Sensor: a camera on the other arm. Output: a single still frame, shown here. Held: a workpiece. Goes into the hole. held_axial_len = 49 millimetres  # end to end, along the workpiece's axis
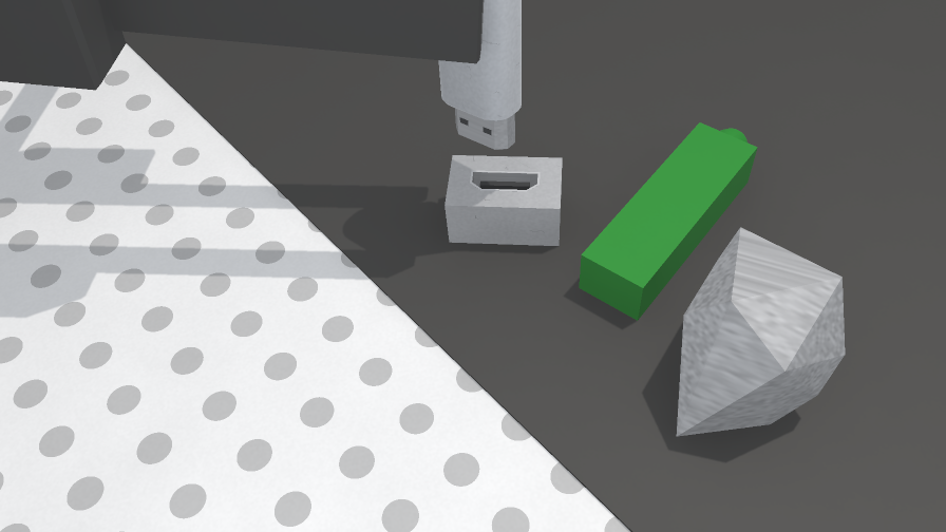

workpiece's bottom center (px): (482, 137)
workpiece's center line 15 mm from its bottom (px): (480, 77)
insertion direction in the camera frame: [0.04, 0.62, 0.78]
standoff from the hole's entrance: 11 mm
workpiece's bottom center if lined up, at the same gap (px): (503, 144)
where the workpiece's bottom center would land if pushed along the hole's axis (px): (485, 173)
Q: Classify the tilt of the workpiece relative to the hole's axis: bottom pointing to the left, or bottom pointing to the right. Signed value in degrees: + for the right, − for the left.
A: -1
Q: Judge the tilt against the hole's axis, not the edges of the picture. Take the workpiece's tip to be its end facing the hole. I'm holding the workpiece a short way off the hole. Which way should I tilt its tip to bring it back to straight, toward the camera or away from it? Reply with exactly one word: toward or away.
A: away
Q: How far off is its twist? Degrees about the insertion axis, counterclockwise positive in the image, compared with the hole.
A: -32
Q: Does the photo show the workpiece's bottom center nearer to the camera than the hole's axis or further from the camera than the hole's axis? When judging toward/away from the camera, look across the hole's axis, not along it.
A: further
